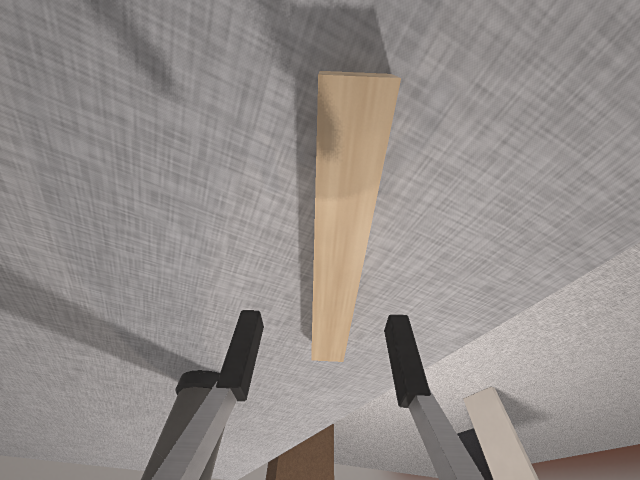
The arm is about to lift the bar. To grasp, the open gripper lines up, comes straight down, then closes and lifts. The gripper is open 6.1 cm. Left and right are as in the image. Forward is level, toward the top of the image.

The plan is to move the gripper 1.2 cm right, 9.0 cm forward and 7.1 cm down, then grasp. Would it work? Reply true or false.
true
